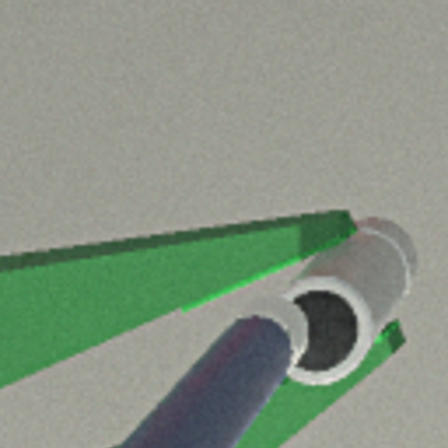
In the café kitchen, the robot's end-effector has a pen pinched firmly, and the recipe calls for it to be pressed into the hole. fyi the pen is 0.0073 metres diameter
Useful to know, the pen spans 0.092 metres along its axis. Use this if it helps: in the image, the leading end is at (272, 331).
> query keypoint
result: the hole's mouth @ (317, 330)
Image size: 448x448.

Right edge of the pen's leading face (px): (300, 330)
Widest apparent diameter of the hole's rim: 84 px
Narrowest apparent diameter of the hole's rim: 80 px
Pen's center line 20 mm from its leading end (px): (229, 385)
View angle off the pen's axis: 17°
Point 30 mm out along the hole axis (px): (255, 408)
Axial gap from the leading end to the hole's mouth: 10 mm
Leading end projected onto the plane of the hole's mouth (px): (293, 308)
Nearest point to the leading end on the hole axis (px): (298, 354)
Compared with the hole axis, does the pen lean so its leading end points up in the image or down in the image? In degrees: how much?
1° up
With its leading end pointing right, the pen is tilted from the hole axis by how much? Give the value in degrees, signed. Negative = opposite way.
-1
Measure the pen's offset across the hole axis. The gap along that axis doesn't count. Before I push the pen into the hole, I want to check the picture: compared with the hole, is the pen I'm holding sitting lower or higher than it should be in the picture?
higher
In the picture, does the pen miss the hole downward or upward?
It misses upward in the picture.
